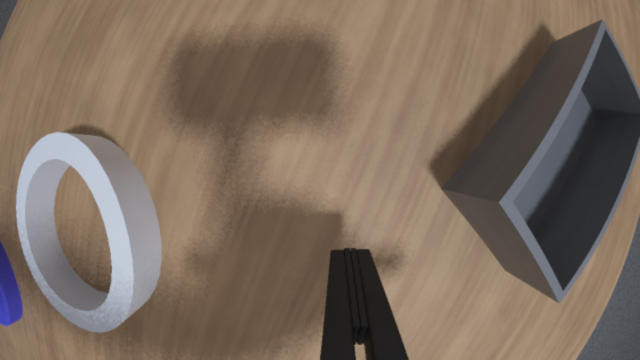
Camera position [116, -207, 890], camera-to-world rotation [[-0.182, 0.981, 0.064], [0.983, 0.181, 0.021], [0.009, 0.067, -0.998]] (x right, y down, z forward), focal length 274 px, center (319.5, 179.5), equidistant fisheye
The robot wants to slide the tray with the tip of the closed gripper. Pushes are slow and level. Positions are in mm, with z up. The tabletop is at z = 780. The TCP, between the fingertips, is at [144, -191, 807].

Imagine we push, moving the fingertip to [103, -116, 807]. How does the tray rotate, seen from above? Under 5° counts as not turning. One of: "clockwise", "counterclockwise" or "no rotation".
no rotation
